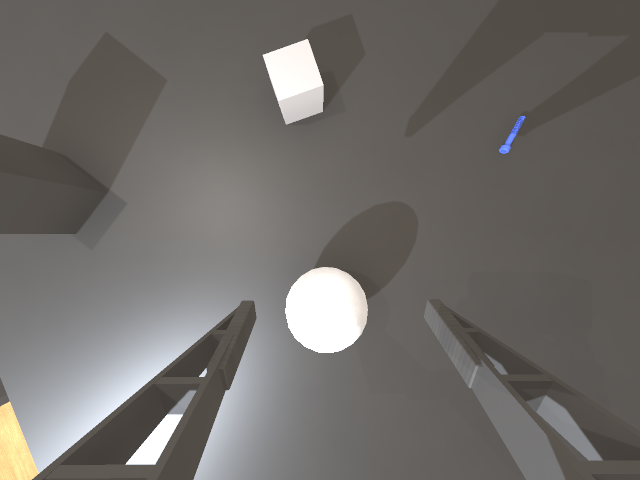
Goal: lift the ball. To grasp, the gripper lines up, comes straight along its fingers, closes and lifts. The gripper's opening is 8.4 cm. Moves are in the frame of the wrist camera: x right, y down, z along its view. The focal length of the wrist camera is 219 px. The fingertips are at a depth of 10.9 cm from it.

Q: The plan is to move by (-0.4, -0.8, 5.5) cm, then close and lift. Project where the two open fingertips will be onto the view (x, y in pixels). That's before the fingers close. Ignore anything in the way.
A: (272, 275) and (384, 274)

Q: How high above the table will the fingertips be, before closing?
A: 5.1 cm

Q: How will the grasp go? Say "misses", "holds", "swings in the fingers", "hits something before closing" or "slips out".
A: slips out

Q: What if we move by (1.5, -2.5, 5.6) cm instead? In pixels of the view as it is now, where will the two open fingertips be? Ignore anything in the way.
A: (297, 252) and (409, 251)

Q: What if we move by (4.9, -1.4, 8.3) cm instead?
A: (340, 263) and (435, 262)
